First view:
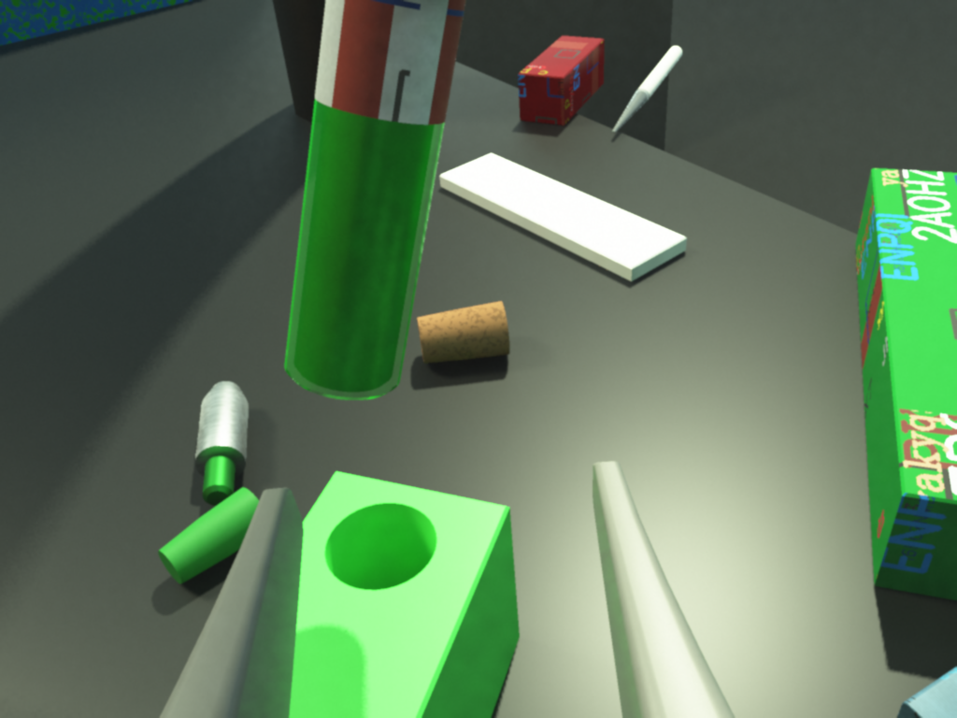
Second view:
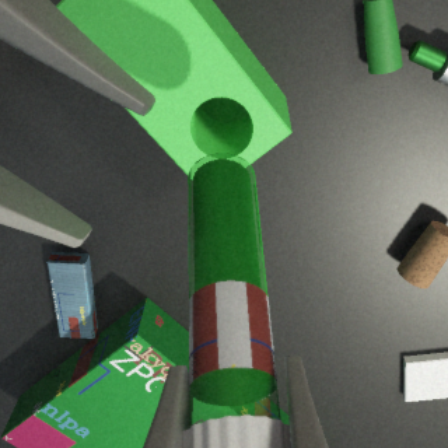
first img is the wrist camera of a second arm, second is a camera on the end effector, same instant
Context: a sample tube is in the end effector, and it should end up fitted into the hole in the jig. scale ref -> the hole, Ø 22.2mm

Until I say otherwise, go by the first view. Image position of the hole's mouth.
(380, 544)

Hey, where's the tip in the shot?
(342, 376)

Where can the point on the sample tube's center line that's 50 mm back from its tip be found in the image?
(385, 73)

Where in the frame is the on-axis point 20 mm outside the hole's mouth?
(365, 471)

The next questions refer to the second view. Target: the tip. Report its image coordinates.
(221, 176)

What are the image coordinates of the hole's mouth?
(221, 128)

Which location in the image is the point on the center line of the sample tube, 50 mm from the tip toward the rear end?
(229, 322)

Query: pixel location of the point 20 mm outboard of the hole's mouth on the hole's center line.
(219, 149)

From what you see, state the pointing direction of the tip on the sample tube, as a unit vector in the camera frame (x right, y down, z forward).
[-0.08, -0.81, 0.58]

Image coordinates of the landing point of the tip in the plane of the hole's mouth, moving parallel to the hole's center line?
(226, 128)

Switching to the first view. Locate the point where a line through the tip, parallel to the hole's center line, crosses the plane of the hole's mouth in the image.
(377, 539)

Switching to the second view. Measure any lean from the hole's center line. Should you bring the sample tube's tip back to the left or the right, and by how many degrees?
The right, 6°

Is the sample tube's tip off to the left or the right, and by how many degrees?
The left, 6°

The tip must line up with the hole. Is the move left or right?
Left

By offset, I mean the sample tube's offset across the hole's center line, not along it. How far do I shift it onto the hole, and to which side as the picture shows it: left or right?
2 mm to the left

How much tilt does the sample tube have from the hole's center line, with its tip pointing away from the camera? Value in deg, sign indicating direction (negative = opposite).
-20

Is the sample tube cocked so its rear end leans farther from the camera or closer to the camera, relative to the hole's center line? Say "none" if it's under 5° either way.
Farther

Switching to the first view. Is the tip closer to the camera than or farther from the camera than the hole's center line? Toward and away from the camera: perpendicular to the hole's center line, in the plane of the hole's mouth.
Farther

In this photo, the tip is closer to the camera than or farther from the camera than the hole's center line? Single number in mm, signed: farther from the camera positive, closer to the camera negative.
2
